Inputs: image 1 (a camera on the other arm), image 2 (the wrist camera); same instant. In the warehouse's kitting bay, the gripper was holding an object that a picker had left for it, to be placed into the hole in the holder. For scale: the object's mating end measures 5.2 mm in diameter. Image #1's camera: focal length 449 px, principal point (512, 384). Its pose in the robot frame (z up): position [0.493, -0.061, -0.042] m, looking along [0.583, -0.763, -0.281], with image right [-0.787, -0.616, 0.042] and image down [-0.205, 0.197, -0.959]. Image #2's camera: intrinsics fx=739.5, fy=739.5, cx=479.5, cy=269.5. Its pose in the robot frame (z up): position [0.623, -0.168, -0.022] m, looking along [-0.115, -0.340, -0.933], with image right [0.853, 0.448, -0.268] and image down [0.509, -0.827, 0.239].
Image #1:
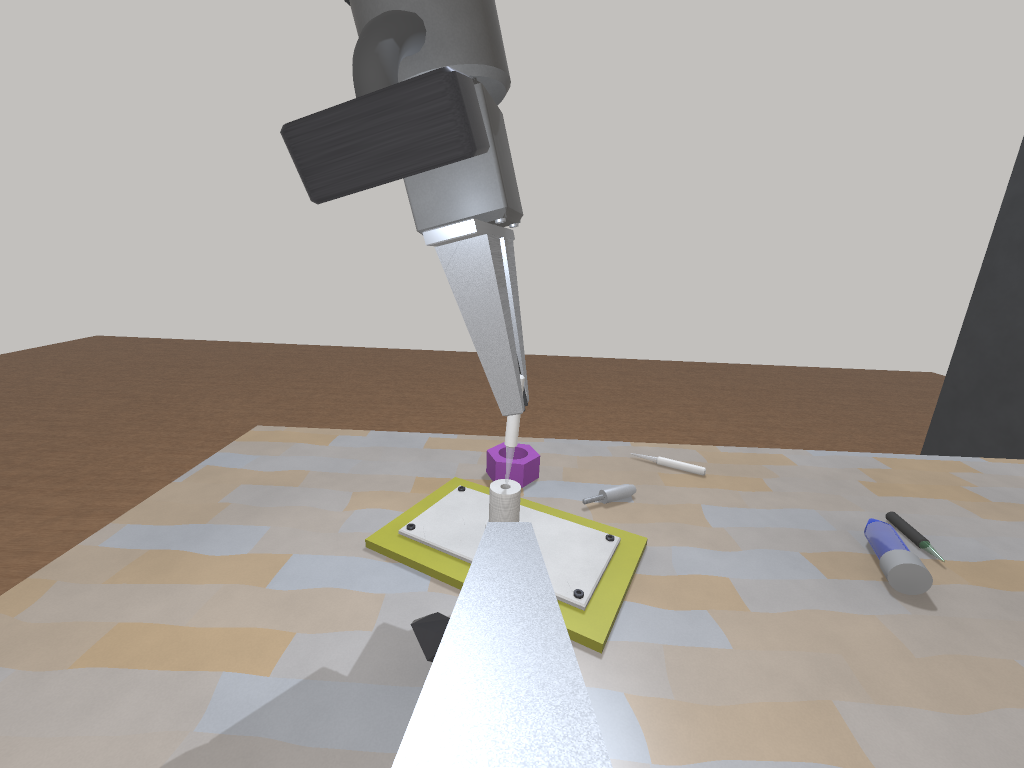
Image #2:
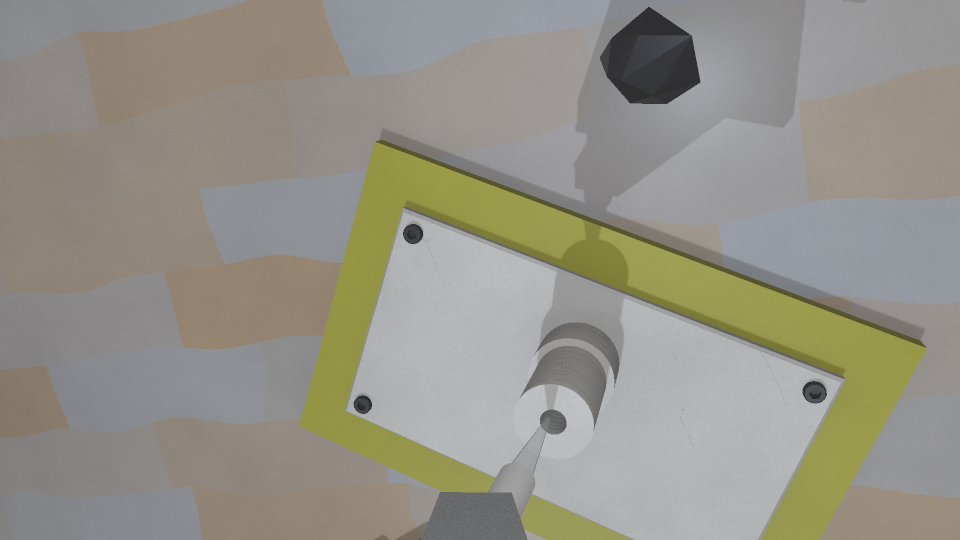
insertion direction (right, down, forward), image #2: [0.27, -0.24, 0.93]
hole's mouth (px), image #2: (553, 422)
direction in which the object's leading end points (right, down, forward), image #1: [-0.10, 0.96, 0.25]
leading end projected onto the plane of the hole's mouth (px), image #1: (506, 487)
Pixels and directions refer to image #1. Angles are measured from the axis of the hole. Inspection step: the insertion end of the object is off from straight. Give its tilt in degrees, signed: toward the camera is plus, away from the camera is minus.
2°
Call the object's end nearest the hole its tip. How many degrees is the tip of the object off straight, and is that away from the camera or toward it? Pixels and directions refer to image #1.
2°, toward the camera
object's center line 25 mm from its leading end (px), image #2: (517, 479)
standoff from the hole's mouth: 1.8 mm
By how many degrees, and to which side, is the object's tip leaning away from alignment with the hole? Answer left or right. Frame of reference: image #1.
3 degrees, left
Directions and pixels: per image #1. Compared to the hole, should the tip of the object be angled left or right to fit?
Right.
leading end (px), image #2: (548, 419)
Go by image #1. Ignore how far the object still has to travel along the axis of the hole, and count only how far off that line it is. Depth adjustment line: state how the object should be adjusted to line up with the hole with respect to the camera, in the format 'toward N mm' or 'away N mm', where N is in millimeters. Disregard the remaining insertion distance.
away 1.6 mm
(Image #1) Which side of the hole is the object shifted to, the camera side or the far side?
The camera side, 1.6 mm.
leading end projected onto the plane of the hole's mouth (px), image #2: (549, 415)
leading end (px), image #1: (506, 485)
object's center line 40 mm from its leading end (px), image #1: (513, 419)
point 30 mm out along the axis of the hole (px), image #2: (524, 492)
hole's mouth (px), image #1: (505, 486)
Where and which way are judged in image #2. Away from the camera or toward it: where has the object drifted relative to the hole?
Toward it
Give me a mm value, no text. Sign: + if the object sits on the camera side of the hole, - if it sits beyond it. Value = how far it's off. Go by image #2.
1.1
